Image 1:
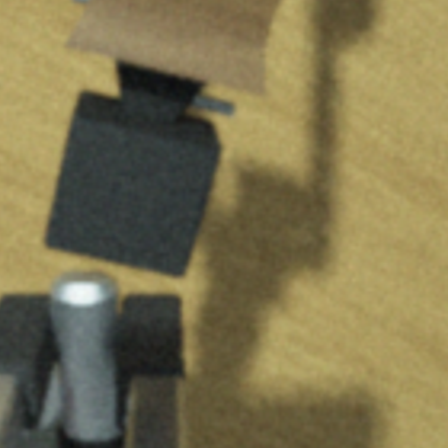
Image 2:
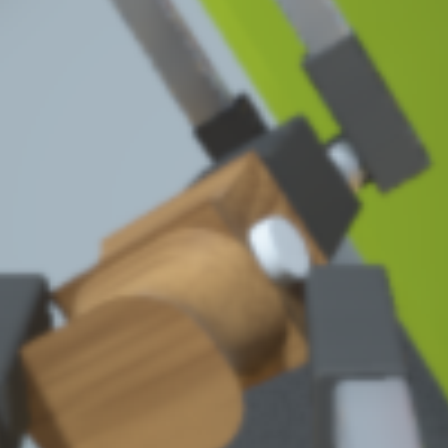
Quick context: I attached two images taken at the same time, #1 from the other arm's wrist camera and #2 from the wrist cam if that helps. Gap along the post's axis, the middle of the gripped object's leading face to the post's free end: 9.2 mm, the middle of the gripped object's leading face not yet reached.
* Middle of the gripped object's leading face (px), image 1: [116, 240]
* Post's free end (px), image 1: [83, 277]
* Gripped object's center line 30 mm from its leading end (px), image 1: [162, 62]
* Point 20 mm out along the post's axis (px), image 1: [77, 172]
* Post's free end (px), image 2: [326, 182]
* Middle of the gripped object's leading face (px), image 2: [280, 190]
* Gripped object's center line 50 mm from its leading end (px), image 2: [174, 326]
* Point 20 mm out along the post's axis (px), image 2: [313, 195]
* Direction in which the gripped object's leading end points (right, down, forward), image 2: [0.28, -0.38, 0.88]
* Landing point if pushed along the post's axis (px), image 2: [287, 184]
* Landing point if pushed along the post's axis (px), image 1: [117, 287]
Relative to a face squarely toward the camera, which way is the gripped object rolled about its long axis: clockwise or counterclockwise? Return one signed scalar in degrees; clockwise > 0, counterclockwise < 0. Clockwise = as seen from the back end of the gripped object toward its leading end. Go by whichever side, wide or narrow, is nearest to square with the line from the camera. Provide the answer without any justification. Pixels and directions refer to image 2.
21
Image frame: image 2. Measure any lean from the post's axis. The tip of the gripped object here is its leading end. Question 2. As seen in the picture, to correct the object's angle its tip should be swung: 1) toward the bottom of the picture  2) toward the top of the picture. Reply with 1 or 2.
1
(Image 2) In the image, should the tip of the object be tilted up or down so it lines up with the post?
down
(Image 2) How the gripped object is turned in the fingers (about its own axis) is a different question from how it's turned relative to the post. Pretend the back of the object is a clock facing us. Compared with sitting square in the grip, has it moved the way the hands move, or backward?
It has moved backward, 33°.
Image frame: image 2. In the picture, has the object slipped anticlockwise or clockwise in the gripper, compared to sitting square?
anticlockwise
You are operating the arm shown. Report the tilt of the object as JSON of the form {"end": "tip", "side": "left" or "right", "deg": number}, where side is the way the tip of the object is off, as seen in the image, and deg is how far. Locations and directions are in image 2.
{"end": "tip", "side": "right", "deg": 8}
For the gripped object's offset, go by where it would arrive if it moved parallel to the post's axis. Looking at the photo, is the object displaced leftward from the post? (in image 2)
Yes
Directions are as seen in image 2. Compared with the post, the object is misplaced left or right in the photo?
Left
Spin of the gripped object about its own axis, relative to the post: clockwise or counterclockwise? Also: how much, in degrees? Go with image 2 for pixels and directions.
0°
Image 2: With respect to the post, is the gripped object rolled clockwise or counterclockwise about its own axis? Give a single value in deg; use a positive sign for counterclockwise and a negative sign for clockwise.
0
